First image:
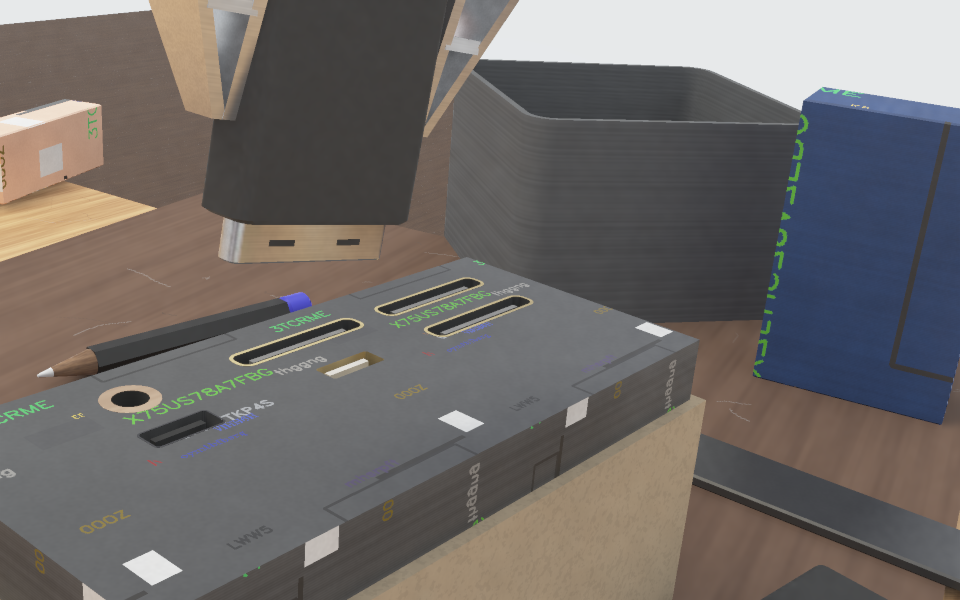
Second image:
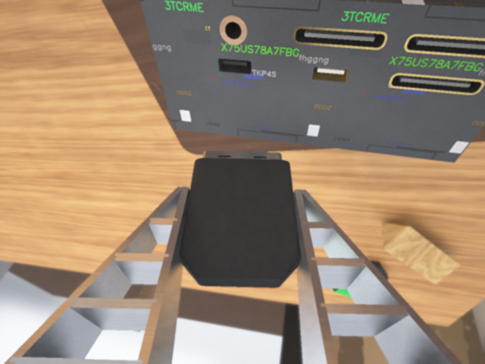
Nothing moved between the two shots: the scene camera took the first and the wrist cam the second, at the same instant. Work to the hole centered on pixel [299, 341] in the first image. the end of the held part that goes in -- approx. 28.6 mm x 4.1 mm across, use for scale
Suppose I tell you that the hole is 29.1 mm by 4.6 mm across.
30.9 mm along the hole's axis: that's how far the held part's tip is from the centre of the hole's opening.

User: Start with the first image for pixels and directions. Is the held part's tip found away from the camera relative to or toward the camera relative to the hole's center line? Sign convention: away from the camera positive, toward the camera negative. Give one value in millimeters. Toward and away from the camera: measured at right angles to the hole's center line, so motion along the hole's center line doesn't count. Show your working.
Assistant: The first image: tip at [303, 258], hole at [299, 341]
The second image: tip at [242, 155], hole at [338, 38]
Let g be the gap along the axis, d the offset away from the first image's camera, and s the offset to the right in the first image
s ≈ 0.2 mm
In the first image it looks 11.8 mm out along the axis: 0.92 g + 0.4 d = 11.8
In the second image it looks -33.8 mm across the axis (right is positive): 0.83 d + 0.55 s = -33.8
Solving: g = 30.6 mm, d = -40.9 mm
Answer: -40.9
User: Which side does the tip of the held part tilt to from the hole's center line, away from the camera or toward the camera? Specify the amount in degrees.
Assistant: 8 degrees toward
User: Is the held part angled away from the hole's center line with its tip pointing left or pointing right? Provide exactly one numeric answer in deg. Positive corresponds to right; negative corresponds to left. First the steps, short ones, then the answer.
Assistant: Tip at [303, 258]
30 mm back along its center line: [337, 48]
If it were straight, that would be at [309, 47]
The difference has a component of 28.4 px right
At about 7.44 px/mm, that's 28.4 / 7.44 = 3.8 mm
Its tail end leans asin(3.8 / 30) = 7° that way, so its tip points left
Answer: -7
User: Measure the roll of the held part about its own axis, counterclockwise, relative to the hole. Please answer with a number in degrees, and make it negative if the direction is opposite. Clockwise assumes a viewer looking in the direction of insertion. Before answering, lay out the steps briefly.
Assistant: Across its tip, its midline runs from [222, 260] to [374, 256]
Matched to the hole, that would run from [225, 261] to [371, 255]
So it's rolled about 2° clockwise
Answer: -2
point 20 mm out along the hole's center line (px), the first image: [302, 238]
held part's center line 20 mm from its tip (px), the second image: [241, 199]
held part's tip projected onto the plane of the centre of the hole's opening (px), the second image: [256, 104]
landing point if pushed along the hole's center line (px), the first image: [297, 448]
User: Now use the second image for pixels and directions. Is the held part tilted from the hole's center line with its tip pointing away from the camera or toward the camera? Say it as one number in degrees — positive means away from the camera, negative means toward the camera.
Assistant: 1
